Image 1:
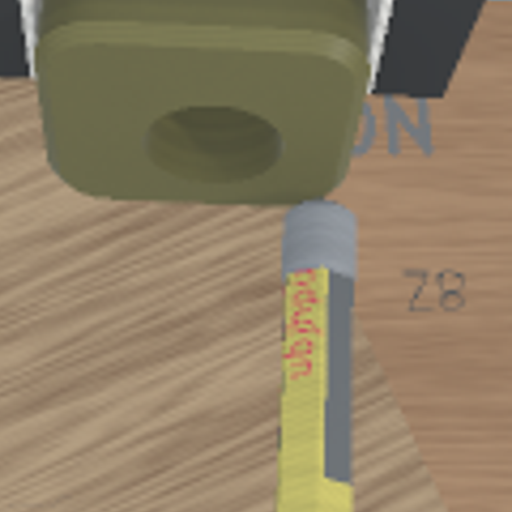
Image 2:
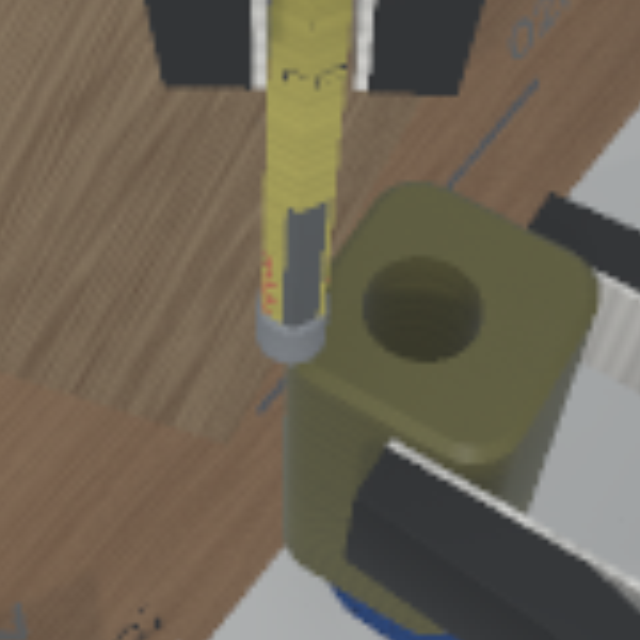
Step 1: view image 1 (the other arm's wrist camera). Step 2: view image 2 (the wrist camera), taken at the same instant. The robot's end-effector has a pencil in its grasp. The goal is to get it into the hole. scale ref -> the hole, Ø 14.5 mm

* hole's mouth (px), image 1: [213, 146]
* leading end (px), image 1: [320, 213]
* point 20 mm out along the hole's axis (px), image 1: [206, 321]
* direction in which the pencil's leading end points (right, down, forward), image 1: [0.06, -0.86, 0.51]
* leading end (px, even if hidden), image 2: [290, 338]
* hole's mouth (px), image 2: [422, 308]
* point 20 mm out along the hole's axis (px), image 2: [437, 216]
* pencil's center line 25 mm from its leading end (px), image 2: [298, 216]
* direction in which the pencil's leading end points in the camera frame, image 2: [-0.05, 0.57, 0.82]
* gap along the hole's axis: 1.0 mm
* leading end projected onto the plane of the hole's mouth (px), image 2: [290, 342]
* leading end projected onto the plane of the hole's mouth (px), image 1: [320, 205]

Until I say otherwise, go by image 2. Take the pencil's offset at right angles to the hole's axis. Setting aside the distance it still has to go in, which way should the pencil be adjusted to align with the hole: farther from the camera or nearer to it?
Farther

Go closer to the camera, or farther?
Farther.

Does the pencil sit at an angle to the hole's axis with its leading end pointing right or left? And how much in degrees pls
1° left

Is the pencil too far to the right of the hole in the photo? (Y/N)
N

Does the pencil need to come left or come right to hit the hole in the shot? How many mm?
Right, 15.2 mm

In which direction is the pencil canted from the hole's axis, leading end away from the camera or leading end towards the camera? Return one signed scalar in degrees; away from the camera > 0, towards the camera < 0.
-2

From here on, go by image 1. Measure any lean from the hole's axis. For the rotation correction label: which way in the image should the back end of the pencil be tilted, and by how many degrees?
Right, 2°

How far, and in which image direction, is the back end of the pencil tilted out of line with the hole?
2° to the left
